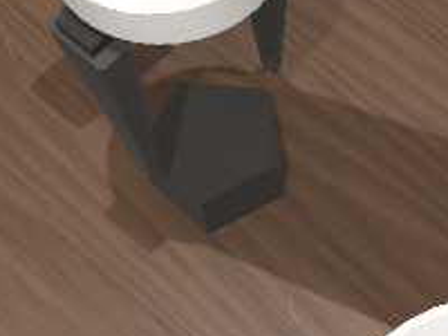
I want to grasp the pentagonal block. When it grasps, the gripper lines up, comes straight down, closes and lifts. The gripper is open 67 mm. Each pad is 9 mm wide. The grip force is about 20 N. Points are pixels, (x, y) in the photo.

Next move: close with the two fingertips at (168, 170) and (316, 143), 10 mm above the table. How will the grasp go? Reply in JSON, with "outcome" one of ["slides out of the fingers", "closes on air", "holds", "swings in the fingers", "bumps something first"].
{"outcome": "bumps something first"}
